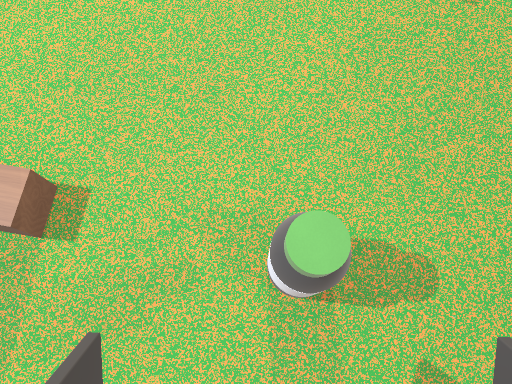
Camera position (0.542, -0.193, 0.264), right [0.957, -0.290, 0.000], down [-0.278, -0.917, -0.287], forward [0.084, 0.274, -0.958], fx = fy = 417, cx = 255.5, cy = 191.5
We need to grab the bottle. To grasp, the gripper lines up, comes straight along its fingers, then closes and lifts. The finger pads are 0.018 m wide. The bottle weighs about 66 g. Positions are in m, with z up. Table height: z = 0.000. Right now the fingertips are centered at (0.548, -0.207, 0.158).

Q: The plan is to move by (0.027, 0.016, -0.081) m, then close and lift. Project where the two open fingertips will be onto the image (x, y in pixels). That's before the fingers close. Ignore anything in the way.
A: (220, 289) and (430, 291)

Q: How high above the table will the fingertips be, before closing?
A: 0.077 m

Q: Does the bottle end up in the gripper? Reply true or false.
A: false

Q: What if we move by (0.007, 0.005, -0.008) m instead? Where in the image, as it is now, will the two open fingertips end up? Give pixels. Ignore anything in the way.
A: (138, 337) and (494, 341)

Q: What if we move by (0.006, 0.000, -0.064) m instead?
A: (175, 343) and (414, 345)
